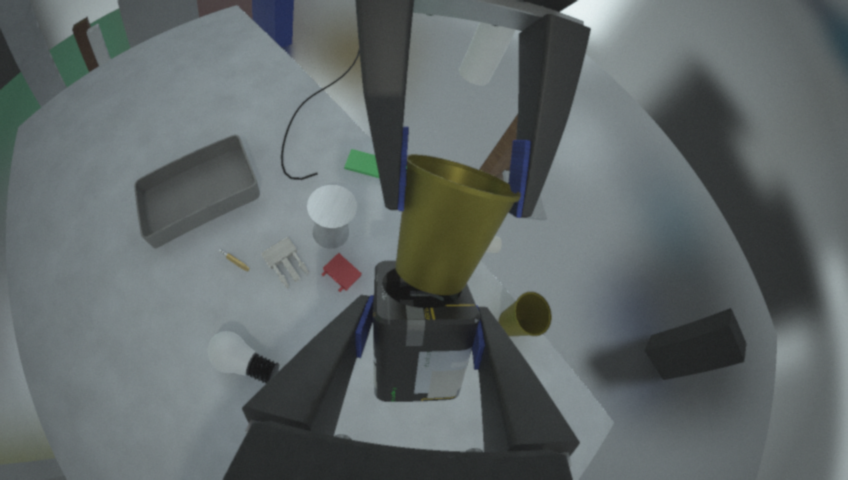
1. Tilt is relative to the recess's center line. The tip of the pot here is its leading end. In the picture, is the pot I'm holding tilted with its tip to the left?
Yes
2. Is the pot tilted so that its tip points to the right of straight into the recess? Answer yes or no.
no
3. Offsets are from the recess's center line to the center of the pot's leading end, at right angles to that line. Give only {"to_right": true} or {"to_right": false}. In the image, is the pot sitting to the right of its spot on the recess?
{"to_right": true}
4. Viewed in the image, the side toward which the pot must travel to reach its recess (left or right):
Left
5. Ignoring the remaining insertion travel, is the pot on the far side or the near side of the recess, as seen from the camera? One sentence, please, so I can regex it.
It is on the near side.
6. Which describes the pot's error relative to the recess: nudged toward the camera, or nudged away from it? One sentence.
It's nudged toward the camera.
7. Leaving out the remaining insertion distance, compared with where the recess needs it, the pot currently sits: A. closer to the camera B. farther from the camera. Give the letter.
A
